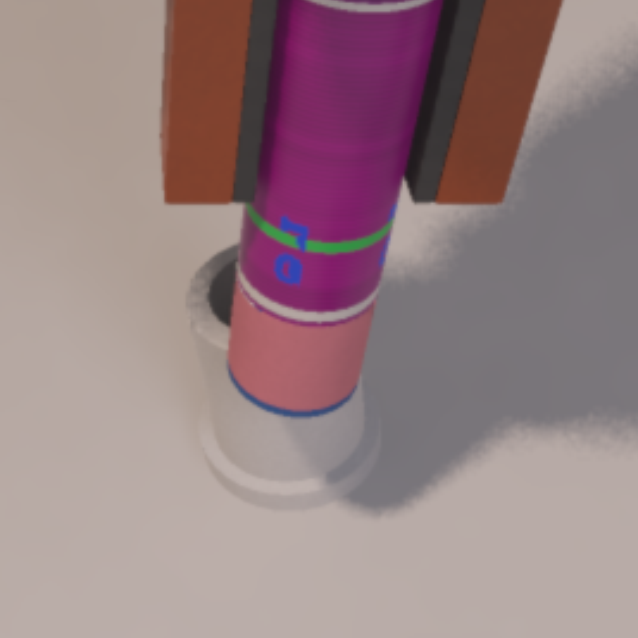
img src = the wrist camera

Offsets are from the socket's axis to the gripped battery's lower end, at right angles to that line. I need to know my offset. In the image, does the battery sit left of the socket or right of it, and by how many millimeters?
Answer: Right of it, 1.4 mm
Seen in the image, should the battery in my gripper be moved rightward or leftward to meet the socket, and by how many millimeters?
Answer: Leftward, 1.4 mm
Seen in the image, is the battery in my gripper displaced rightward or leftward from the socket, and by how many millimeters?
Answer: Rightward, 1.4 mm
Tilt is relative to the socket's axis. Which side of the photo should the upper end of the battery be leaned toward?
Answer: The left.
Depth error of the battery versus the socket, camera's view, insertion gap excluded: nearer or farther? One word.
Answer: nearer
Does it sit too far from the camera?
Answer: No.
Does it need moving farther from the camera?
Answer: Yes.
